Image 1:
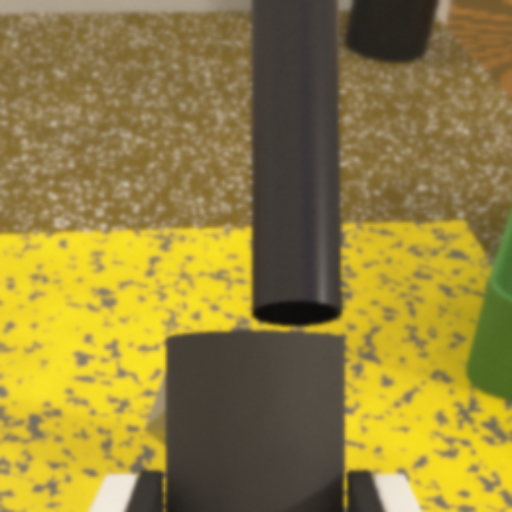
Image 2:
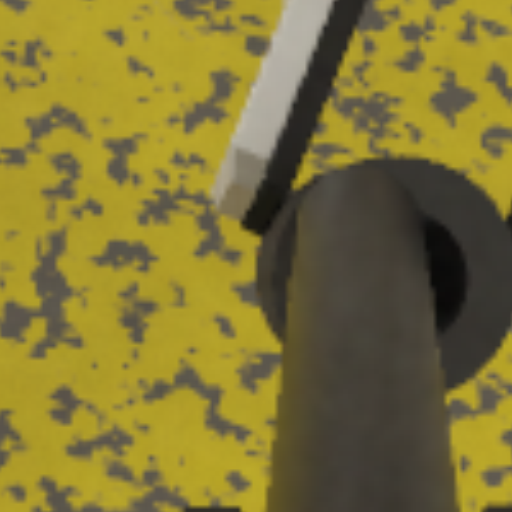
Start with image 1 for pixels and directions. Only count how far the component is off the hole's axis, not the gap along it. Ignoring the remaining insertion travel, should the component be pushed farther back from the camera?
Yes.

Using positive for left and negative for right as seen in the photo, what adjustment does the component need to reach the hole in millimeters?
+4.0 mm

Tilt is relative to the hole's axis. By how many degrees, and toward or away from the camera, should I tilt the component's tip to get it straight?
11 degrees, away from the camera.

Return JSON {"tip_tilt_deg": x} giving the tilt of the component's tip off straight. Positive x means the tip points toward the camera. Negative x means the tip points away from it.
{"tip_tilt_deg": 11}
